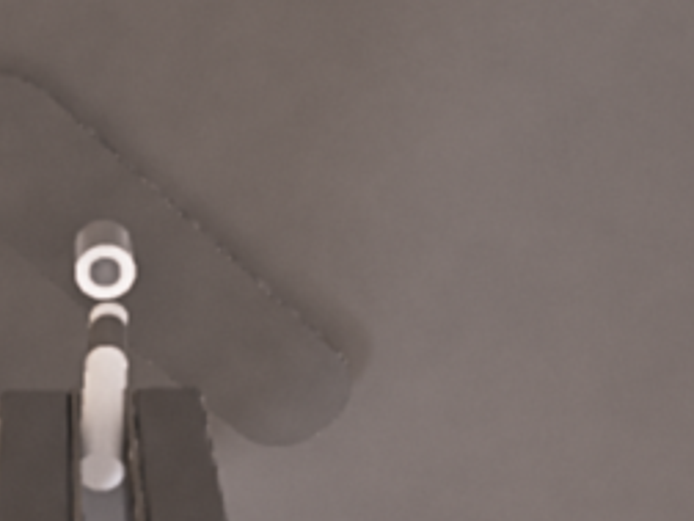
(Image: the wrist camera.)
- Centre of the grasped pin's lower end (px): [109, 319]
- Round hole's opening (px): [105, 272]
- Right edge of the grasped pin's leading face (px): [127, 318]
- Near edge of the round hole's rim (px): [103, 256]
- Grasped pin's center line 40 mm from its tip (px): [101, 453]
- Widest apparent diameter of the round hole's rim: 36 px
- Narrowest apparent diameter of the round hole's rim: 32 px
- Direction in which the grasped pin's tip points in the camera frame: [0.05, -0.54, 0.84]
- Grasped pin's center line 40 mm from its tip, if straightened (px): [120, 455]
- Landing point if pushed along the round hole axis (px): [105, 272]
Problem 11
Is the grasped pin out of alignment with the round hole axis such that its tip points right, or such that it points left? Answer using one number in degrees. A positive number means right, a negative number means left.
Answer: 4
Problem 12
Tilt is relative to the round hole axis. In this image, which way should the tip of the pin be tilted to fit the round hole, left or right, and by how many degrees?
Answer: Left, 4 degrees
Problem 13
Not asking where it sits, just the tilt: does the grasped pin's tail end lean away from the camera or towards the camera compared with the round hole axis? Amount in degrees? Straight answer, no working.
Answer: Towards, 1 degree
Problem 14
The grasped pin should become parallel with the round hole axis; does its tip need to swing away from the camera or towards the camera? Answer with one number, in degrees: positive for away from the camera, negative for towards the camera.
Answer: -1
